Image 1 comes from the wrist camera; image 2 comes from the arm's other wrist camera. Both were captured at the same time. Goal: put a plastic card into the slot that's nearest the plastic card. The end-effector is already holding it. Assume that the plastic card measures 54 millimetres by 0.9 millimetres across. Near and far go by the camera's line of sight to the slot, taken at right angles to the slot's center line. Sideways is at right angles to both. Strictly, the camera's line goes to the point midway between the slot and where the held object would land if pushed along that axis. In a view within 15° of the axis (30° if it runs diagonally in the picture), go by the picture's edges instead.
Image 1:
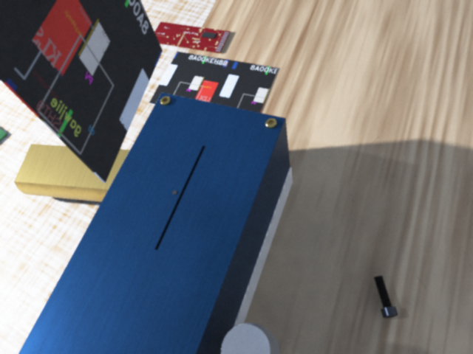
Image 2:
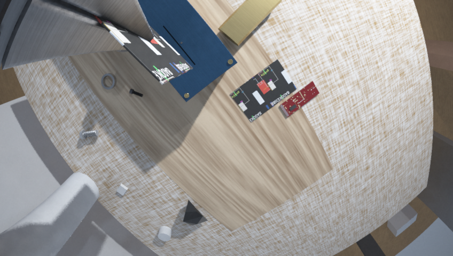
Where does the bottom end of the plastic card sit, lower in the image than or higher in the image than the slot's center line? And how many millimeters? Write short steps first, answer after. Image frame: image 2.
Leading end at (168, 44), slot at (178, 44)
Gap along the axis ≈ 58.5 mm
Pushed straight in, it lands at (181, 47)
Its miss has a component of 2.4 px toward the bottom of the picture
Scale that way ≈ 0.94 px/mm
Offset = 2.4 / 0.94 = 2.6 mm
Answer: lower, 2.6 mm
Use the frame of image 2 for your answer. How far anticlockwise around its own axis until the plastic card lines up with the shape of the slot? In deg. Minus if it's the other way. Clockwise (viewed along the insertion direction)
-6
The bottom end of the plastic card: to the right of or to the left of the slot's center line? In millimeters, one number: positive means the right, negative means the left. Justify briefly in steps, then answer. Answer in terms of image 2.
Leading end at (168, 44), slot at (178, 44)
Gap along the axis ≈ 58.5 mm
Pushed straight in, it lands at (181, 47)
Its miss has a component of 2.1 px to the right
Scale that way ≈ 0.95 px/mm
Offset = 2.1 / 0.95 = 2.2 mm
Answer: 2.2
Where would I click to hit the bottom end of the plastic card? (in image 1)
(135, 111)
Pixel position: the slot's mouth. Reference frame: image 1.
(181, 194)
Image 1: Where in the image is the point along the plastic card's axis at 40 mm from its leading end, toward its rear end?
(74, 13)
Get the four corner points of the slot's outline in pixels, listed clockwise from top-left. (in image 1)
(202, 146), (204, 147), (158, 248), (155, 247)
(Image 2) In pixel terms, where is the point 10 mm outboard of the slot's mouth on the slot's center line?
(177, 44)
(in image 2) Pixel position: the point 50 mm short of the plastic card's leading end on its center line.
(145, 39)
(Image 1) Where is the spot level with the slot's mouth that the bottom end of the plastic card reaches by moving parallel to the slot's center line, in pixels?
(183, 188)
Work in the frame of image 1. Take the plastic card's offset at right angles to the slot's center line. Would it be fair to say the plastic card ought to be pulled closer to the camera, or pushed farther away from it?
pulled
